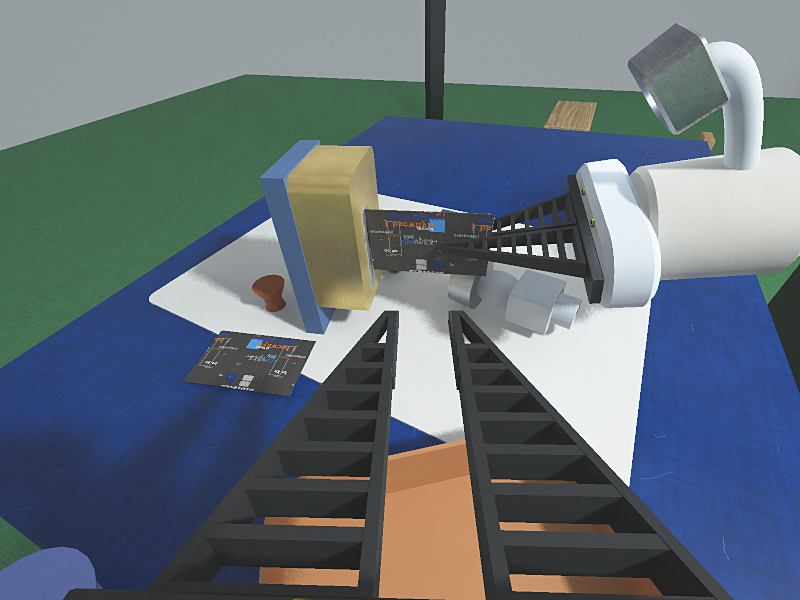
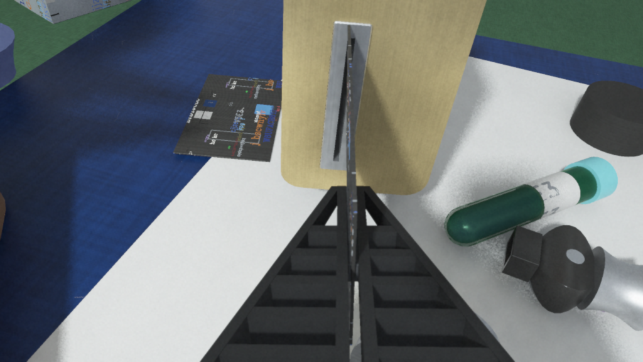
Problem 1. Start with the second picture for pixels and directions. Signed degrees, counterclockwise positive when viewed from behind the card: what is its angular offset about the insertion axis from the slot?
+6

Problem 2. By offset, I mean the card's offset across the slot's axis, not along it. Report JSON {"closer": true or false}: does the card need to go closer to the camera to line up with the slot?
{"closer": false}

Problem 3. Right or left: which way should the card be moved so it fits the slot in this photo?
left

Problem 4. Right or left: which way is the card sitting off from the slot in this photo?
right
